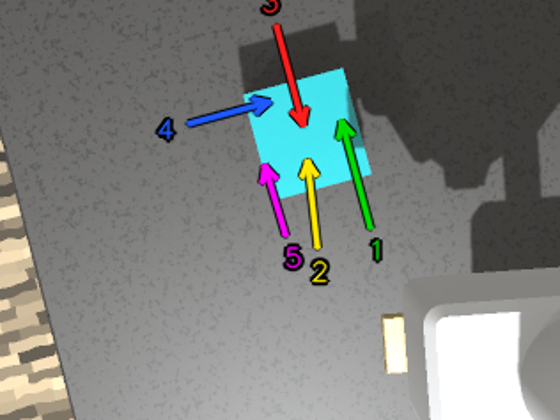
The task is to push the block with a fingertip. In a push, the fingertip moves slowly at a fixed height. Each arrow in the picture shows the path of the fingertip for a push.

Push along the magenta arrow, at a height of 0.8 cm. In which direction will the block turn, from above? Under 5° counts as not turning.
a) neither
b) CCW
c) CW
c
